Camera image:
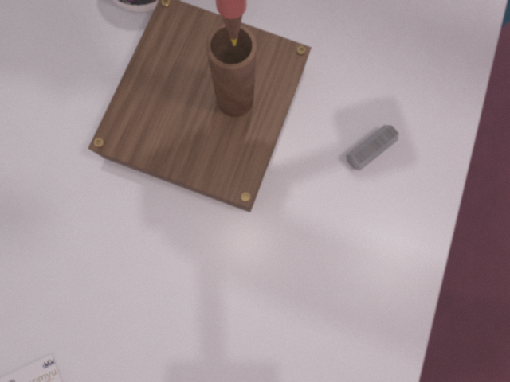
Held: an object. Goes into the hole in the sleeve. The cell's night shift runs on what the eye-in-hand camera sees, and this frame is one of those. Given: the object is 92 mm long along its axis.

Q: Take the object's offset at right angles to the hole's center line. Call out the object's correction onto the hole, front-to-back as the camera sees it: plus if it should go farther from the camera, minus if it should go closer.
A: +4.1 mm
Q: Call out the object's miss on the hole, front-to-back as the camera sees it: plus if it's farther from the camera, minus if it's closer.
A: -4.1 mm
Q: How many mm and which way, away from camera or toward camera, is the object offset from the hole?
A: 4.1 mm toward the camera.
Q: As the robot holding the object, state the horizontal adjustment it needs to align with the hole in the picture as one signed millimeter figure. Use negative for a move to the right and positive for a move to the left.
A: +1.3 mm
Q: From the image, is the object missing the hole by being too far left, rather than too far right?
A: No
